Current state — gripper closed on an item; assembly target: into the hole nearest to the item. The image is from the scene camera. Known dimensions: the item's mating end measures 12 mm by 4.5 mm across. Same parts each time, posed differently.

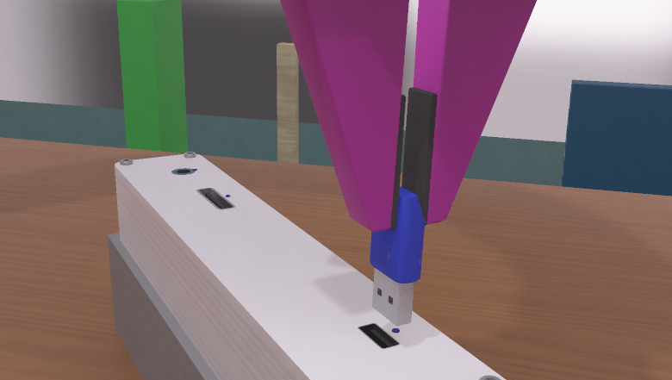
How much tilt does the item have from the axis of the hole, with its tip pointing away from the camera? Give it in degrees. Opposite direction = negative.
-1
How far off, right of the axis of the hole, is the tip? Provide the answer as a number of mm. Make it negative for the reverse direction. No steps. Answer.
3.1

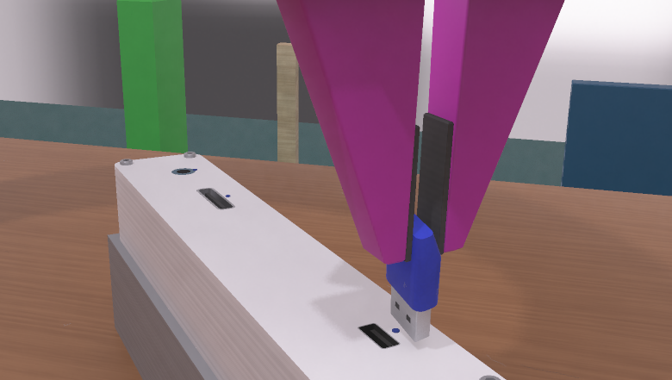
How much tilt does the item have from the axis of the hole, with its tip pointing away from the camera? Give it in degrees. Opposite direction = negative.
18
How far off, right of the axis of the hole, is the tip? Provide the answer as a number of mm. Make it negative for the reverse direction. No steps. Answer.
8.0

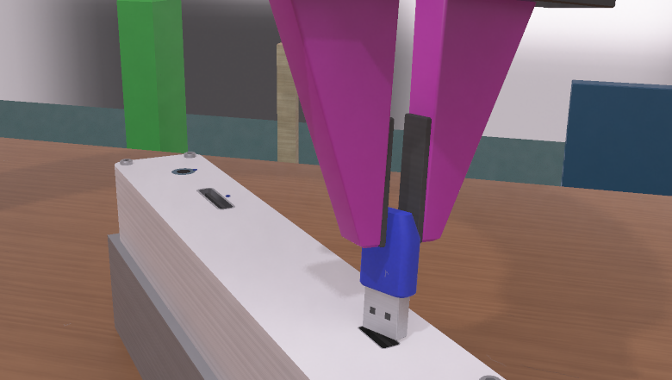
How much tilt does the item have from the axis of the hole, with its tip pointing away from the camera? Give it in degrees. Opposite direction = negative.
-6
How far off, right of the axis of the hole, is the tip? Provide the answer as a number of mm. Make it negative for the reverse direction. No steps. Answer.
1.5

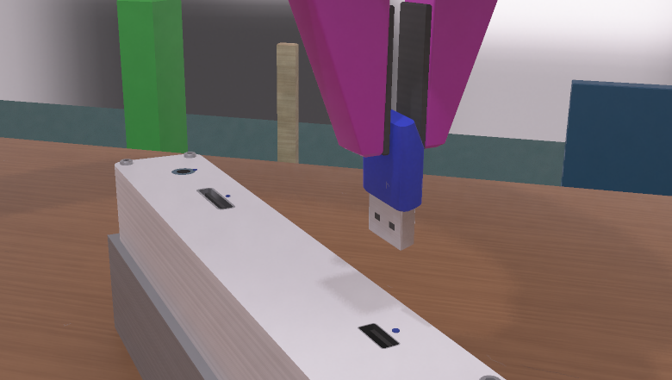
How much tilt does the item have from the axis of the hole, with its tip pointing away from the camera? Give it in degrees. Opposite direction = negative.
14
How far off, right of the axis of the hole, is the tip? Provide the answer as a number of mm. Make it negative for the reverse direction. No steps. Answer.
2.3

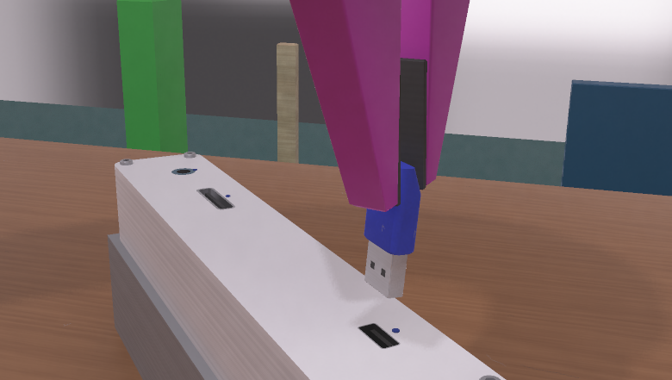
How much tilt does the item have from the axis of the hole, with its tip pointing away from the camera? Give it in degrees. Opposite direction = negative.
-3
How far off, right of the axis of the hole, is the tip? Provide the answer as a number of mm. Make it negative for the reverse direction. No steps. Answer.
0.8

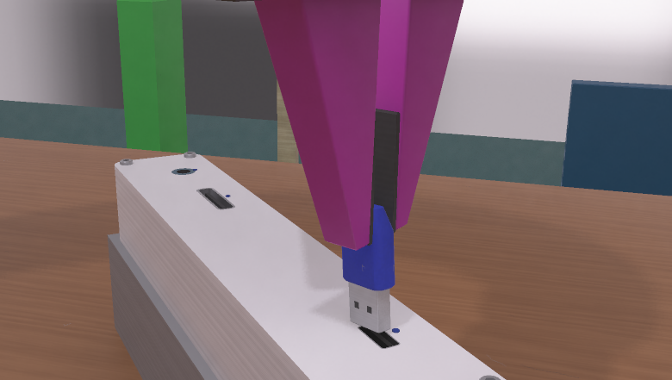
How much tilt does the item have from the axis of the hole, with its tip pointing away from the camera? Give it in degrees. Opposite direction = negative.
-6
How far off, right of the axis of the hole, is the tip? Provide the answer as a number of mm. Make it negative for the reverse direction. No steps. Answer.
-2.3

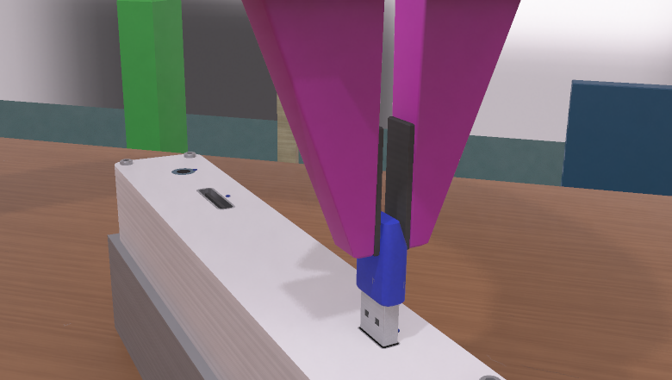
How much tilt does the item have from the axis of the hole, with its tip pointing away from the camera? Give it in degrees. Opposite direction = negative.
0
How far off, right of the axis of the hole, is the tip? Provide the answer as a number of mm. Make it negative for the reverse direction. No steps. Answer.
0.0
